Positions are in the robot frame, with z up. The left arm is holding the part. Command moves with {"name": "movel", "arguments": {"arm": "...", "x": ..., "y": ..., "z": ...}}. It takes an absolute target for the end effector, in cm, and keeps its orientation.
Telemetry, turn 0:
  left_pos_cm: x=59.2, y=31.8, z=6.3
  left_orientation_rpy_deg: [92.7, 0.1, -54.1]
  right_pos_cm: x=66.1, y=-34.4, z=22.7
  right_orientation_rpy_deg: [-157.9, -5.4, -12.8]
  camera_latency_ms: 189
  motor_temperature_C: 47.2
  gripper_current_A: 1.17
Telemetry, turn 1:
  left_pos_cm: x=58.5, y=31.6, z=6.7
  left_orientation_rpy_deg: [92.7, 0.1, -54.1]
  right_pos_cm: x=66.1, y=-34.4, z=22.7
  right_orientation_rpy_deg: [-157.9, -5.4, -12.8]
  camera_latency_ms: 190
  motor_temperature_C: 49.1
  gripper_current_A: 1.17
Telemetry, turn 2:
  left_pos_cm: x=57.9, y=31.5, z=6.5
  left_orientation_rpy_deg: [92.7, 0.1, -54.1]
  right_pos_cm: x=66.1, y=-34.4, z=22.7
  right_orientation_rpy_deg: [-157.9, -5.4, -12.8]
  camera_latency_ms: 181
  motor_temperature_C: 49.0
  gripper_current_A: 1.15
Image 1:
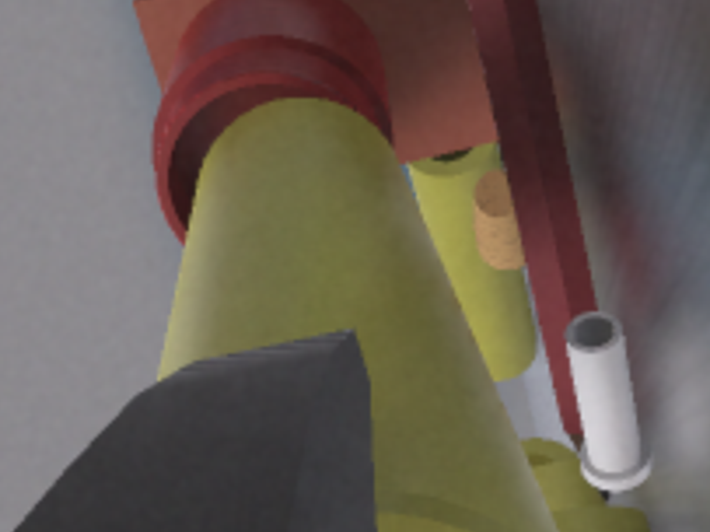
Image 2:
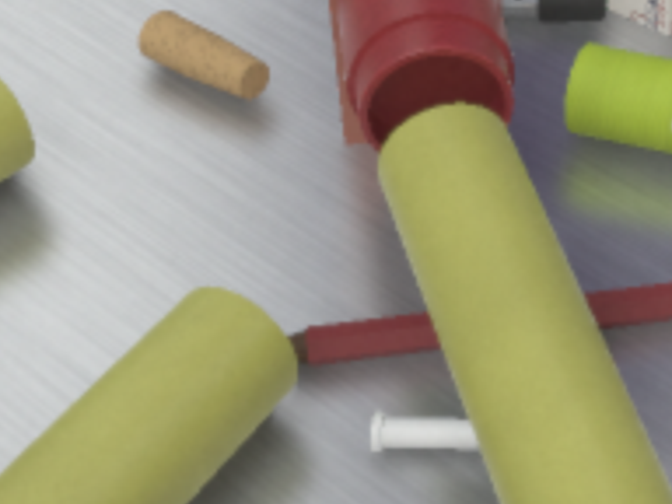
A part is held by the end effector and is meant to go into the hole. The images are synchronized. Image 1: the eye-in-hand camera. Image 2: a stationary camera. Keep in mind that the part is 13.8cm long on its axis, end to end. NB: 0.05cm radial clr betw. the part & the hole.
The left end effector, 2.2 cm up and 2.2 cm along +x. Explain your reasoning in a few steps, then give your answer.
Now at x=57.9, y=31.5, z=6.5
Move by x=2.2, y=0.0, z=2.2
x: 57.9 + 2.2 = 60.1
y: 31.5 + 0.0 = 31.5
z: 6.5 + 2.2 = 8.7
Answer: {"name": "movel", "arguments": {"arm": "left", "x": 60.1, "y": 31.5, "z": 8.7}}

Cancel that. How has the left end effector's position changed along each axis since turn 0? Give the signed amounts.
x=-1.3, y=-0.3, z=0.2

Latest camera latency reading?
181 ms
